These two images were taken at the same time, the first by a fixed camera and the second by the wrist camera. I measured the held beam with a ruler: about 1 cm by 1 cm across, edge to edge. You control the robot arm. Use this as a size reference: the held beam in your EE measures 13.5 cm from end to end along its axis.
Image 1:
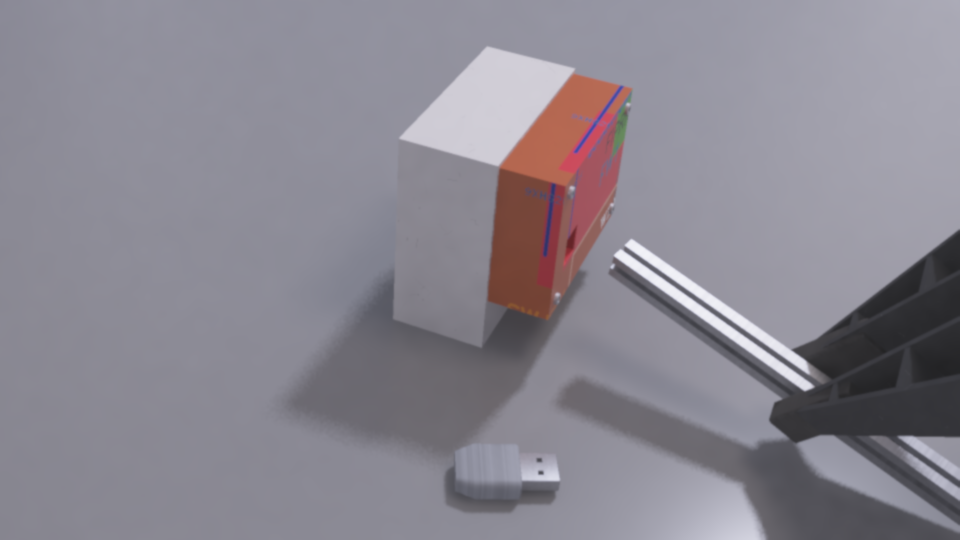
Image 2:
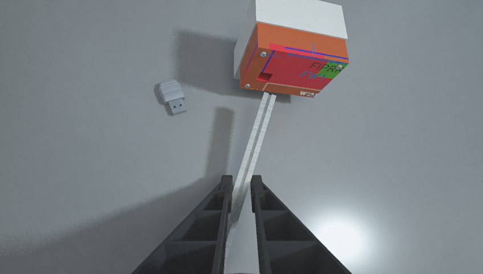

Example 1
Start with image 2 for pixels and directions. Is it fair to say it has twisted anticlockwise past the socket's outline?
Yes
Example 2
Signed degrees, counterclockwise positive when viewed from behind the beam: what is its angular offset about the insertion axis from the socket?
+12
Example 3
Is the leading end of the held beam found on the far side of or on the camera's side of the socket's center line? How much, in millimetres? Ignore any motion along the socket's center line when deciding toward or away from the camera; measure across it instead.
Far side, 3.5 mm
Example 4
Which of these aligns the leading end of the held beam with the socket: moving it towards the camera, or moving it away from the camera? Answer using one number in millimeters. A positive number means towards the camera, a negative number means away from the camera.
3.5
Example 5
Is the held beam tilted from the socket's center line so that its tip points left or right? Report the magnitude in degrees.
Right, 18°
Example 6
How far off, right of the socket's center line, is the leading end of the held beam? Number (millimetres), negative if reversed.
3.4
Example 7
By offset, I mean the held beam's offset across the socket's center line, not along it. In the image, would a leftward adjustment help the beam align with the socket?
Yes
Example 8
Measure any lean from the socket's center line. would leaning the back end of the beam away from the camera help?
no
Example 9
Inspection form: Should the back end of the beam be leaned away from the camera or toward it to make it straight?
The back end should be leaned 6° toward the camera.
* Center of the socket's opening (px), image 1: [570, 245]
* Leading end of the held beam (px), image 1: [619, 256]
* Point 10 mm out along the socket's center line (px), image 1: [598, 253]
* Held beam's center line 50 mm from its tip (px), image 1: [742, 343]
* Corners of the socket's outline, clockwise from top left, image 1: [577, 224], [573, 249], [563, 265], [567, 240]
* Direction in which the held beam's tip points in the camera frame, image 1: [-0.76, -0.57, 0.33]
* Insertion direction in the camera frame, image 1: [-0.92, -0.28, 0.27]
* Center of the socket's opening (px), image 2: [264, 76]
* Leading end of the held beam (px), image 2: [269, 96]
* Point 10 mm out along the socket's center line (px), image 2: [264, 87]
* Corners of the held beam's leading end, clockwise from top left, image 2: [264, 92], [276, 95], [274, 100], [262, 96]
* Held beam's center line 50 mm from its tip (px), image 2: [251, 154]
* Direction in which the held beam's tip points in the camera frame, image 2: [0.30, -0.93, 0.21]
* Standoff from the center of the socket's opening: 16.3 mm
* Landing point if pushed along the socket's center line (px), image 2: [268, 79]
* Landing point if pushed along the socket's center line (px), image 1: [574, 243]
